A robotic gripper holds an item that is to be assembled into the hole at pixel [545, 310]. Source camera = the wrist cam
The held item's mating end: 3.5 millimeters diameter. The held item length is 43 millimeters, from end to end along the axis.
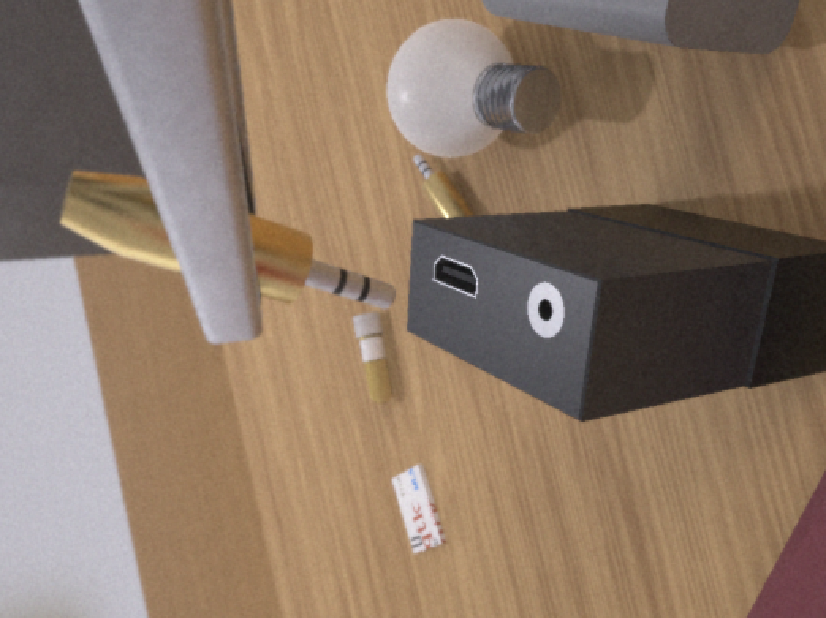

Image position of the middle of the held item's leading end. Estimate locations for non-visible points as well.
(391, 297)
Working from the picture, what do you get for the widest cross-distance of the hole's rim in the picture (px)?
22 px
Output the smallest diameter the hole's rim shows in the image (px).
15 px
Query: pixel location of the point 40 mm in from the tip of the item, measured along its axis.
(90, 204)
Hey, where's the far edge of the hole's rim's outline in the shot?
(538, 310)
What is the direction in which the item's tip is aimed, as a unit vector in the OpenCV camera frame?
[0.86, 0.21, 0.46]
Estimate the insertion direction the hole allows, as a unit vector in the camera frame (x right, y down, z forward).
[0.86, -0.16, 0.49]
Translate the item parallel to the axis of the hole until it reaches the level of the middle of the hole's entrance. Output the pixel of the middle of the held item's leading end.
(596, 275)
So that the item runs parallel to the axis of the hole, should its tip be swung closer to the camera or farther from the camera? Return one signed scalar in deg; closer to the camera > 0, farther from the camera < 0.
-3
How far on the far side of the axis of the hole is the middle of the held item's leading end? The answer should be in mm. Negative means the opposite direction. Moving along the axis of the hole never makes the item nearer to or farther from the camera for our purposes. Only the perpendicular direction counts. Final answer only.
-13.0
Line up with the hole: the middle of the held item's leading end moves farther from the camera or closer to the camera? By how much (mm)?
Farther, 13.0 mm
